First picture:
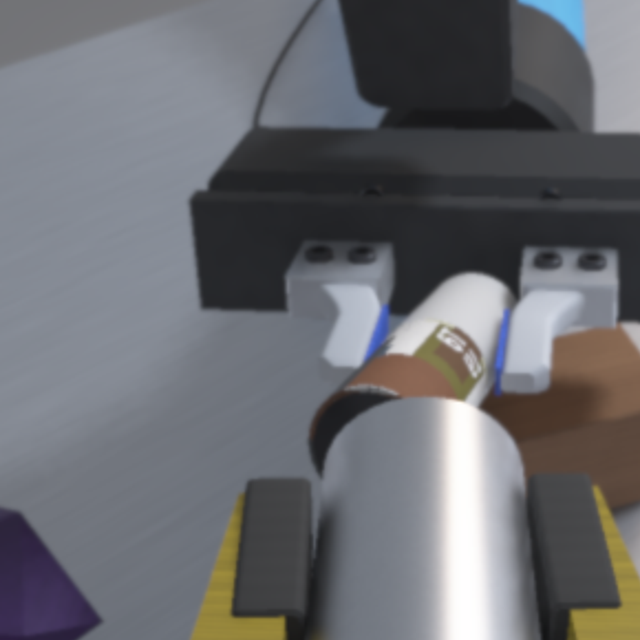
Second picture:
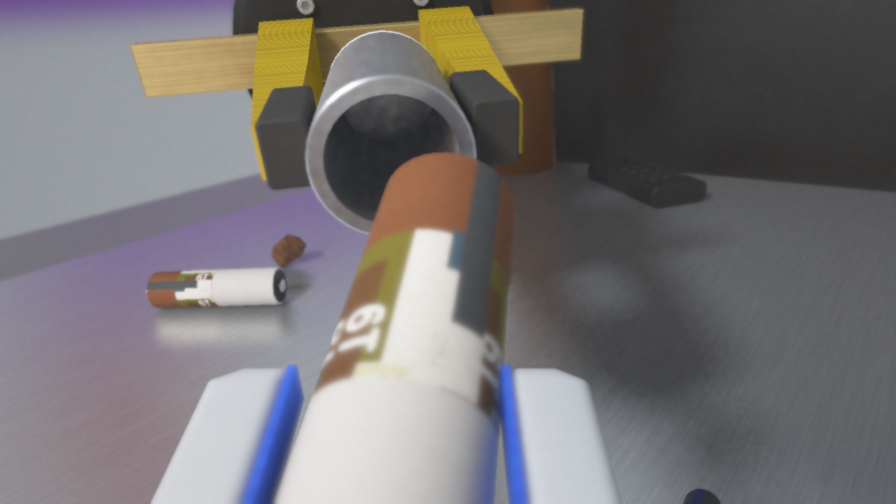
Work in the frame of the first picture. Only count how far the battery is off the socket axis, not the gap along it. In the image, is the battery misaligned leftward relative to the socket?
Yes

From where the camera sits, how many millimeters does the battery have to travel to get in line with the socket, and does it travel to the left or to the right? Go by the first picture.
7.2 mm, to the right

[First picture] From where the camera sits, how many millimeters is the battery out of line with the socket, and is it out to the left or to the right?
7.2 mm, to the left

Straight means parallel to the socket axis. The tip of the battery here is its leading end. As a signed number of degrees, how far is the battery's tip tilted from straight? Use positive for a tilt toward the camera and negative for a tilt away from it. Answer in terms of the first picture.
+14°

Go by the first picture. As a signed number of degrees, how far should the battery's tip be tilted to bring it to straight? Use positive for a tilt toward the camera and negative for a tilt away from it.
-14°

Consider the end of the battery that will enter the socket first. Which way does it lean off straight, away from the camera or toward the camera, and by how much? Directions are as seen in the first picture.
Toward the camera, 14°

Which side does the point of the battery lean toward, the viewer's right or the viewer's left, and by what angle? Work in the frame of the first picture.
The viewer's left, 15°

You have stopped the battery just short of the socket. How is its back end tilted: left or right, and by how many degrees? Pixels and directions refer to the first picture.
Right, 15°

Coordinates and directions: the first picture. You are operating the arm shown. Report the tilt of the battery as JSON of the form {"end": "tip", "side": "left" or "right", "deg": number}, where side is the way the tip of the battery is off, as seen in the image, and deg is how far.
{"end": "tip", "side": "left", "deg": 15}

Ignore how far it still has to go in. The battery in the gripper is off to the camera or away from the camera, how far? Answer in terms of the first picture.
Away from the camera, 3.5 mm.

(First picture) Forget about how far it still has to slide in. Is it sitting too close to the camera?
No
